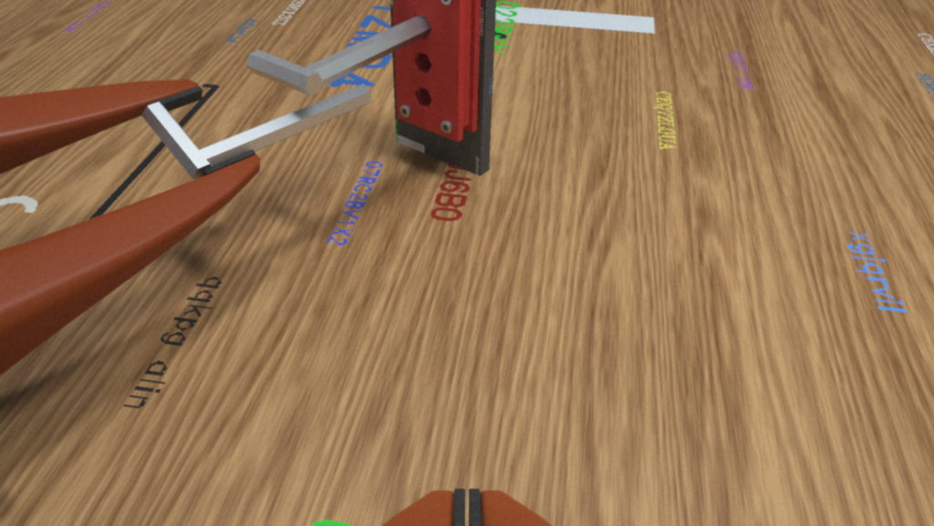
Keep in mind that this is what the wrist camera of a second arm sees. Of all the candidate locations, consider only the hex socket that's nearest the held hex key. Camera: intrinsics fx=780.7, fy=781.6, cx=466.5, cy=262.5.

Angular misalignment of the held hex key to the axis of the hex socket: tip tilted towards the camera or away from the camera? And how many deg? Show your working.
If it were straight, the held hex key would be seen about 50° from end-on
It's seen about 56° from end-on
Its rear end leans 56 - 50 = 6° away from the camera, so its tip points towards the camera
=> Towards, 6°
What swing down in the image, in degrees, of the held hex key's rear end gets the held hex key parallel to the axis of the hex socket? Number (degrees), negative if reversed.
4
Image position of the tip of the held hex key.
(365, 93)
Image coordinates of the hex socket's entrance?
(421, 63)
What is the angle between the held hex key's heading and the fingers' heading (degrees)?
0°
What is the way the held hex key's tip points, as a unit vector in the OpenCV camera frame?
[0.69, -0.44, 0.57]
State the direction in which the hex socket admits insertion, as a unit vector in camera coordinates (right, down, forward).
[0.60, -0.49, 0.63]
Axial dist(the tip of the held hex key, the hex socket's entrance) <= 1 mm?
No
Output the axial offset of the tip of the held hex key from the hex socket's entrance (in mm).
33.4 mm
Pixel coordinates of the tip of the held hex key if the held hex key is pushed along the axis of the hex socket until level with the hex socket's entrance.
(421, 64)
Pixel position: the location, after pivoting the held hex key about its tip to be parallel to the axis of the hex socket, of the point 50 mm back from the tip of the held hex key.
(265, 146)
